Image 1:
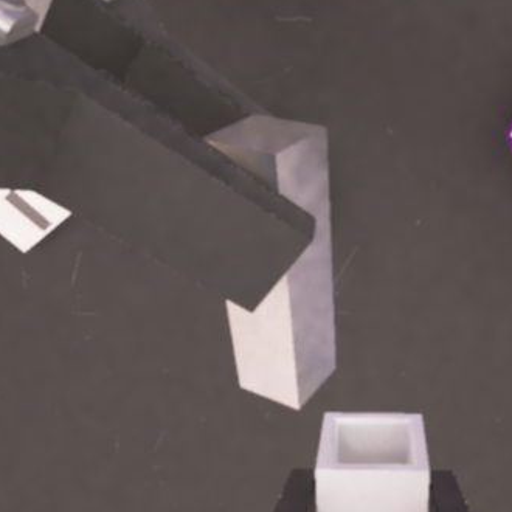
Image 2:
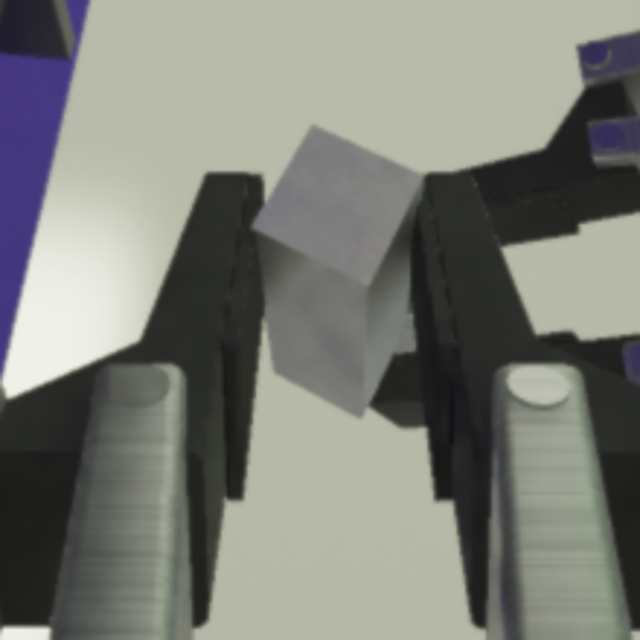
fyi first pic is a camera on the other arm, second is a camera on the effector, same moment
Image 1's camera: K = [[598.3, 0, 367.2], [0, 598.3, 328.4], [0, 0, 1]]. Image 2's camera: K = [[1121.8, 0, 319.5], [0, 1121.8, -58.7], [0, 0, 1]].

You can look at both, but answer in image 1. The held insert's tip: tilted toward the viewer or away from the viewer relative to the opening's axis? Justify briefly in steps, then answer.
If it were straight, the held insert would be seen about 64° from end-on
It's seen about 49° from end-on
Its back end leans 64 - 49 = 15° toward the viewer, so its tip points away from the viewer
Final answer: Away
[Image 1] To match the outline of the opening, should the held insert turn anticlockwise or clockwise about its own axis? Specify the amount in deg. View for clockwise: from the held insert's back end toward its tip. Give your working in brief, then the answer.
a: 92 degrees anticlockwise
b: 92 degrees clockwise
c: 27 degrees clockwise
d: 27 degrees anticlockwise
Across its tip, its midline runs from (261, 366) to (317, 388)
Matched to the opening, that would run from (255, 376) to (323, 377)
So it's rolled about 27° clockwise
Final answer: d
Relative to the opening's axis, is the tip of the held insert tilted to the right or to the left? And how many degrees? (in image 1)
Right, 1 degree
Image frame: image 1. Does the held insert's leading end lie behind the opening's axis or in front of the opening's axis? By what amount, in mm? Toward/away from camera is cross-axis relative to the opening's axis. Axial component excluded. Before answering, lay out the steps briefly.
Image 1: tip at (289, 377), opening at (372, 439)
Image 2: tip at (339, 351), opening at (376, 265)
Let g be the gap along the axis, d the offset away from image 1's camera, and s the offset to the right in image 1
s ≈ -16.0 mm
In image 1 it looks 11.6 mm out along the axis: 0.85 g + 0.53 d + 0.04 s = 11.6
In image 2 it looks -10.3 mm across the axis (right is positive): -0.91 d + 0.42 s = -10.3
Solving: g = 11.9 mm, d = 3.9 mm
Final answer: Behind, 3.9 mm
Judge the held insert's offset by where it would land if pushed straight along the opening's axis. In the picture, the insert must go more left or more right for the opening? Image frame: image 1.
More right
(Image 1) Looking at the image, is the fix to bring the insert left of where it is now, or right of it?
The fix is to bring it right.
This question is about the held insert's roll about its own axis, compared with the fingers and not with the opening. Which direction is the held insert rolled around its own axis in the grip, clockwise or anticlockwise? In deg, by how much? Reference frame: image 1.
Clockwise, 27 degrees
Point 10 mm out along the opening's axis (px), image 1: (373, 393)
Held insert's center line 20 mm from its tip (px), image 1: (280, 289)
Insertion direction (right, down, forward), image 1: [-0.01, 0.93, 0.37]
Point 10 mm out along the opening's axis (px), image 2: (360, 239)
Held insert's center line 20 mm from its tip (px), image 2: (339, 297)
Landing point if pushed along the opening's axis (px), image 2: (360, 377)
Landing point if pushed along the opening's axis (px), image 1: (291, 430)
